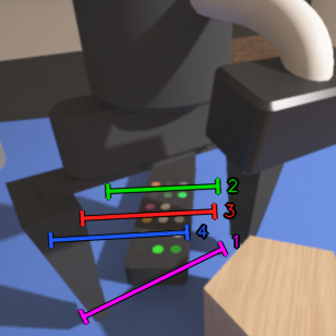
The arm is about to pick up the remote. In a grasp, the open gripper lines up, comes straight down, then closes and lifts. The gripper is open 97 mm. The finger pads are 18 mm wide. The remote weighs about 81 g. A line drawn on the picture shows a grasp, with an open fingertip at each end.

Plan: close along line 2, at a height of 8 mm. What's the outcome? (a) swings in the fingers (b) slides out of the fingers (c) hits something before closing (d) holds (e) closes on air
d
